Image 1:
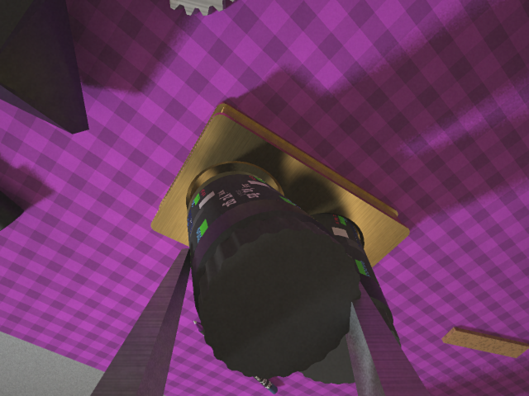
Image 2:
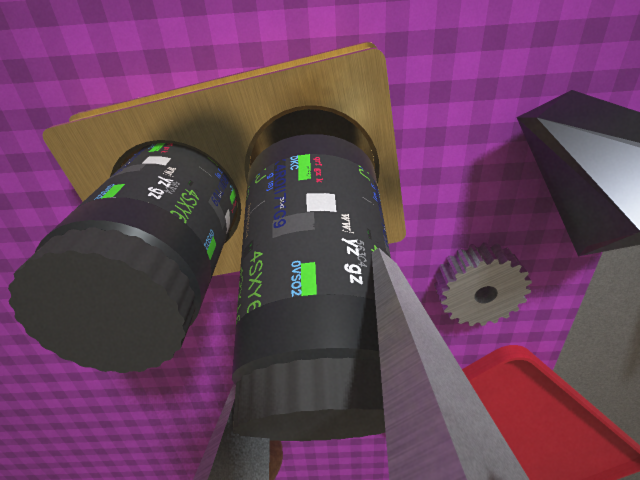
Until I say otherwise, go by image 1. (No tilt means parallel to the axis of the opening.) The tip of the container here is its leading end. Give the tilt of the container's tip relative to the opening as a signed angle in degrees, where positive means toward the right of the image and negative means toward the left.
-11°
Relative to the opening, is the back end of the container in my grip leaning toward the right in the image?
Yes
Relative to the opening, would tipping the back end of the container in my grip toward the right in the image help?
No
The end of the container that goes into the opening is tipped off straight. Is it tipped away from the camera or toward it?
away
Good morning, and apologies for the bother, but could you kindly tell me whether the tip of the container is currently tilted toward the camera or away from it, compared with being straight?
Away
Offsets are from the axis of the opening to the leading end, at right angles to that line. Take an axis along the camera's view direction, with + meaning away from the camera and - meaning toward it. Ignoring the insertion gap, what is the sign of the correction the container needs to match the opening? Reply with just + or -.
-
